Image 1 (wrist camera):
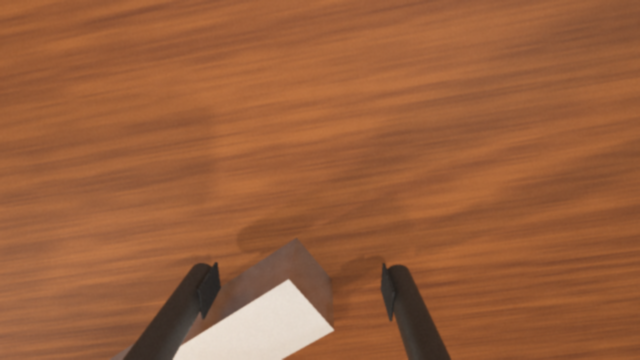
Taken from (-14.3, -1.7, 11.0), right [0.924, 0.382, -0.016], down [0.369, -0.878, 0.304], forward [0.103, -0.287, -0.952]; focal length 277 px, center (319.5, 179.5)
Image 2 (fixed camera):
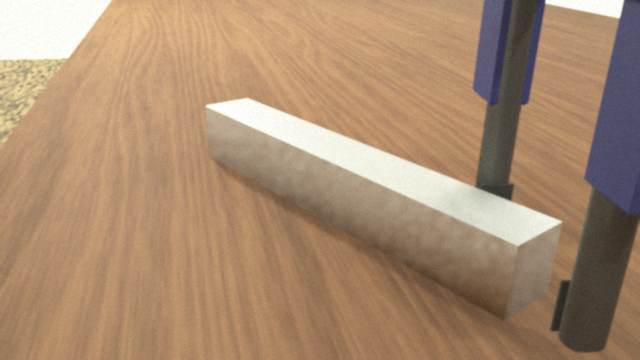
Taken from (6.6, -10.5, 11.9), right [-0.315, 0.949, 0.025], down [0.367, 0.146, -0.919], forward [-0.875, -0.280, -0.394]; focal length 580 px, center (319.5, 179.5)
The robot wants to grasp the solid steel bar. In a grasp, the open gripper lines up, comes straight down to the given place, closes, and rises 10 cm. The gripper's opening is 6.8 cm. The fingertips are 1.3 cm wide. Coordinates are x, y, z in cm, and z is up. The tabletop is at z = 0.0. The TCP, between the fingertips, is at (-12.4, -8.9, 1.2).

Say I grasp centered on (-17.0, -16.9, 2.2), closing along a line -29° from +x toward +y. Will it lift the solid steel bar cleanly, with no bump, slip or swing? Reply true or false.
true
